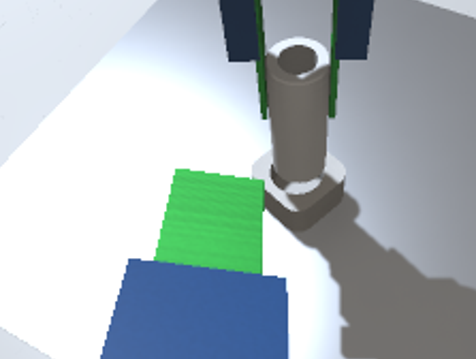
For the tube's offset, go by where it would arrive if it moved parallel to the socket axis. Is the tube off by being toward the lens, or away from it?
Toward the lens, 5.3 mm.
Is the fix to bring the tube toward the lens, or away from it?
Away from the lens, 5.3 mm.
